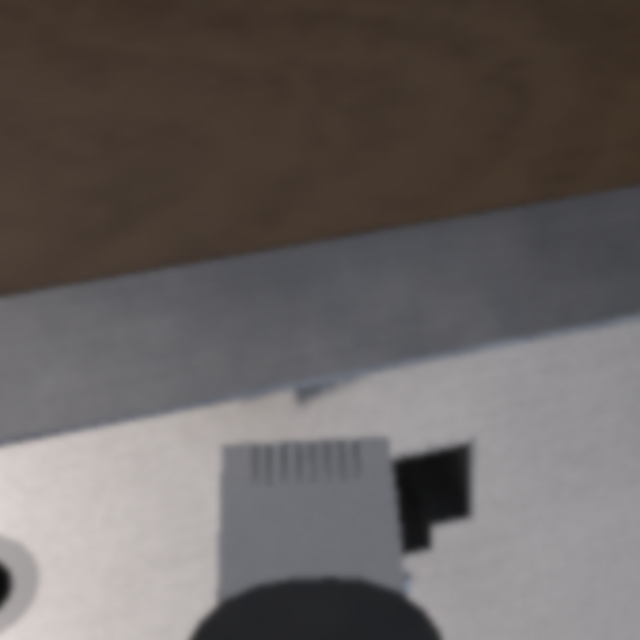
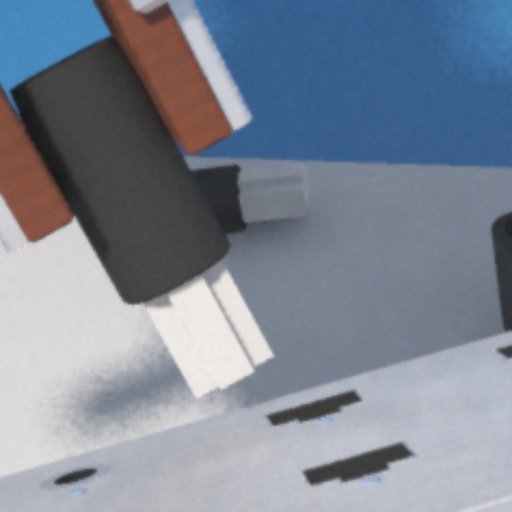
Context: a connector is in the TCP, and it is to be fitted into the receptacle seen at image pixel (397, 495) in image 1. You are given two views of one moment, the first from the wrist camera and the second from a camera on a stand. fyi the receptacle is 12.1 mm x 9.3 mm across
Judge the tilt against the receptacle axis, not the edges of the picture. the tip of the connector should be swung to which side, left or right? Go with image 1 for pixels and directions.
left
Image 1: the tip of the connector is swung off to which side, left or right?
right
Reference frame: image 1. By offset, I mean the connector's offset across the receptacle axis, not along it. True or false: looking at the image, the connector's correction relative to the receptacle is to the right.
True
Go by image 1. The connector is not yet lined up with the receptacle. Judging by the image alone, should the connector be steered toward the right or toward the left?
Toward the right
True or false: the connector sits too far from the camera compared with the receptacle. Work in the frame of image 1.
False
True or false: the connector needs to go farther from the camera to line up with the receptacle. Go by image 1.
True
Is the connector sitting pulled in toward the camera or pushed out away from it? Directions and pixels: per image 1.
Pulled in toward the camera, 10.9 mm.
